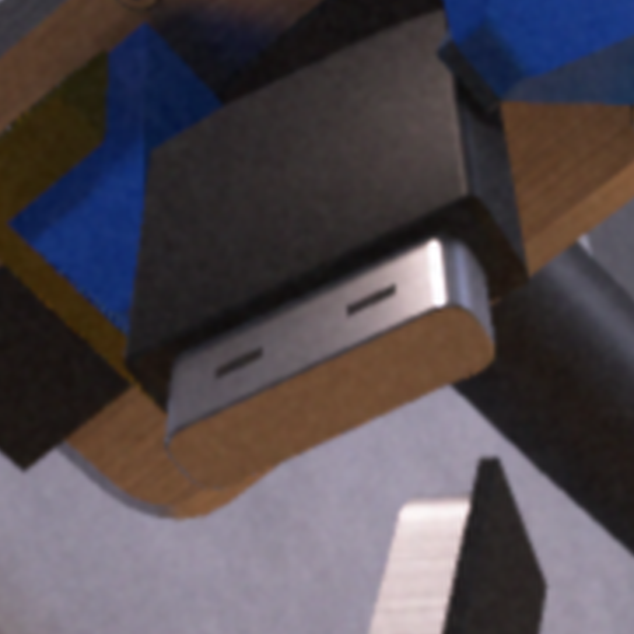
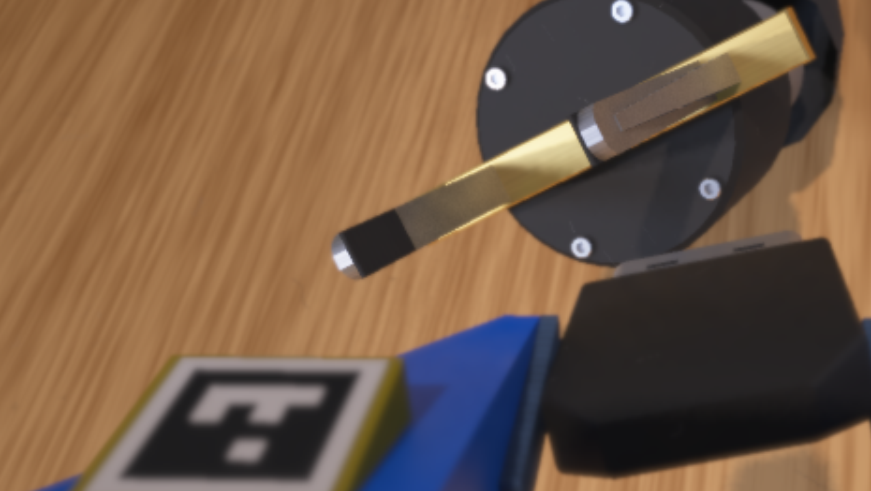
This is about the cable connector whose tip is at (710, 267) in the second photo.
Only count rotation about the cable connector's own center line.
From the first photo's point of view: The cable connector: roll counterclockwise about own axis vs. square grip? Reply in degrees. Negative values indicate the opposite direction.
-12

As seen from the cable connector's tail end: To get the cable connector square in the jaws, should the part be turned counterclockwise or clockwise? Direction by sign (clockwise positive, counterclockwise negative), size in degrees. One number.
12

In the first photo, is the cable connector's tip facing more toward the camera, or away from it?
Toward
